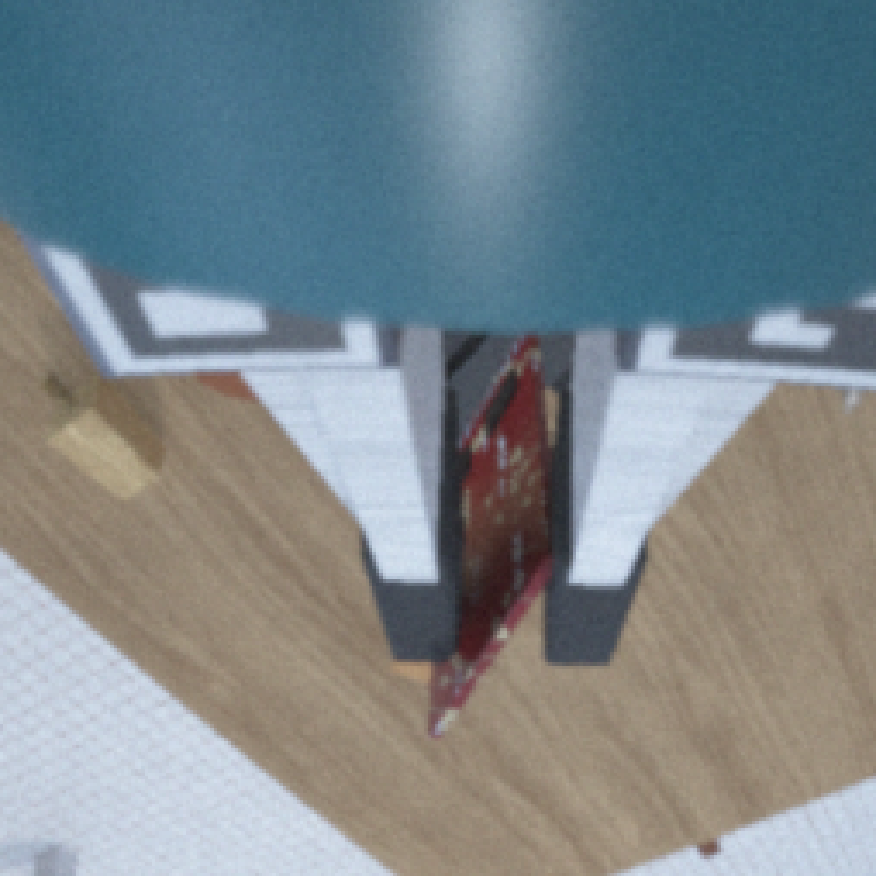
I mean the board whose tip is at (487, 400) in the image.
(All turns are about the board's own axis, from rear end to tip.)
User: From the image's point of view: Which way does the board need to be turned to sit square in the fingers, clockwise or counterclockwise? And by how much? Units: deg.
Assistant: counterclockwise, 26 deg
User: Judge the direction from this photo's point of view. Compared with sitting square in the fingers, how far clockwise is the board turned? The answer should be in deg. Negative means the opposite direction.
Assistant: 26
